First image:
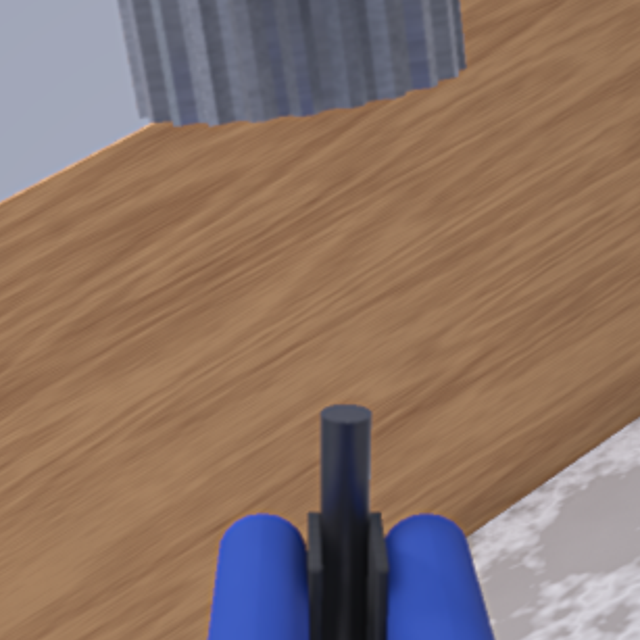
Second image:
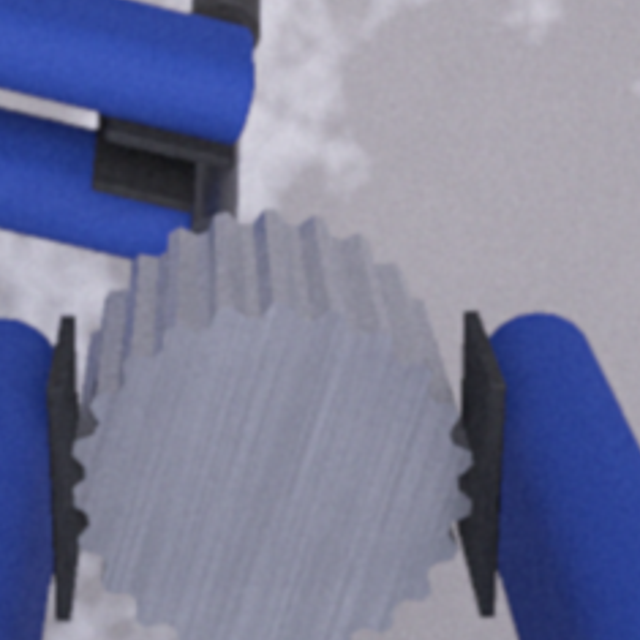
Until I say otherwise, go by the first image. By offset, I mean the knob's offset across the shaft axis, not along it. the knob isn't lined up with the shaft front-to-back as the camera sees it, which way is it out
back, away from the camera

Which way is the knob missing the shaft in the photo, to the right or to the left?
It's missing it to the left.

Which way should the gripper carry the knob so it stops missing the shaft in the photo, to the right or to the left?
It should carry it to the right.

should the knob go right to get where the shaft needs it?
yes

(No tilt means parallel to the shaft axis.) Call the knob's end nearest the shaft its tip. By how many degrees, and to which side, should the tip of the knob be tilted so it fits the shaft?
8° to the left

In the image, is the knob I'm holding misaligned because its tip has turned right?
Yes

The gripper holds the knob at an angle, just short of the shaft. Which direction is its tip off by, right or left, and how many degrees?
Right, 8 degrees
